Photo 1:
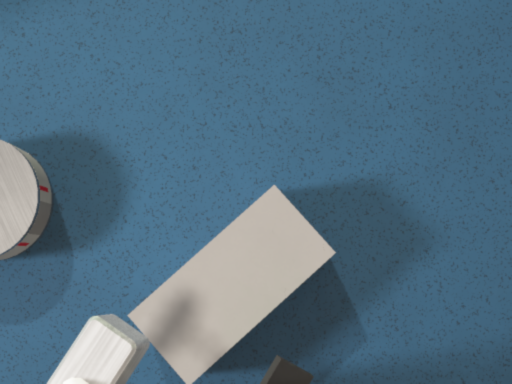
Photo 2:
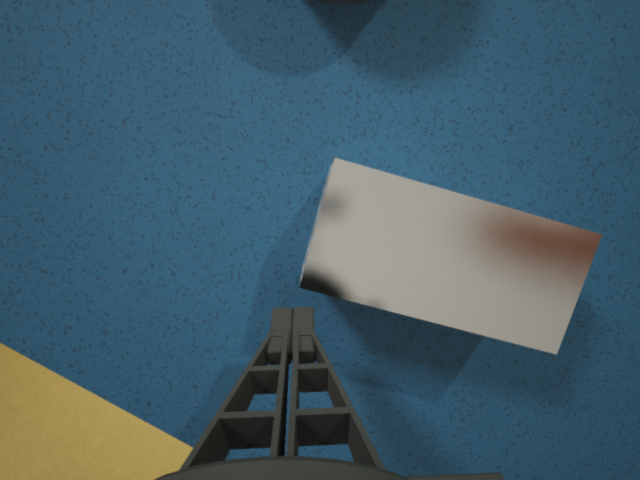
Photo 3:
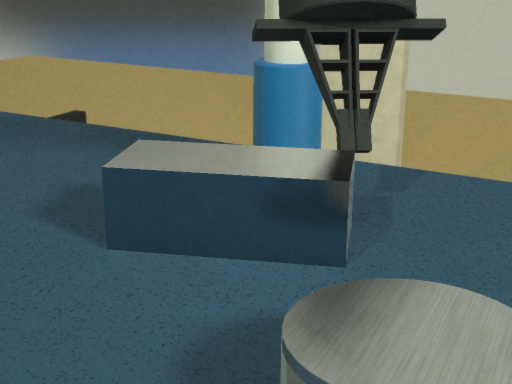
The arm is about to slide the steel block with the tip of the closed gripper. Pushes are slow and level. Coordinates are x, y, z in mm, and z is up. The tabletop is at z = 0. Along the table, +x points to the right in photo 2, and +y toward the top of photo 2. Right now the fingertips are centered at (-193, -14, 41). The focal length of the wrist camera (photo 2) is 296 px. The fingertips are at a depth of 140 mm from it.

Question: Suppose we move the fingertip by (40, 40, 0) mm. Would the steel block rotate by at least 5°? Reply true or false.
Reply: true

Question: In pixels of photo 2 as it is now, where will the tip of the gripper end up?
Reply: (380, 228)
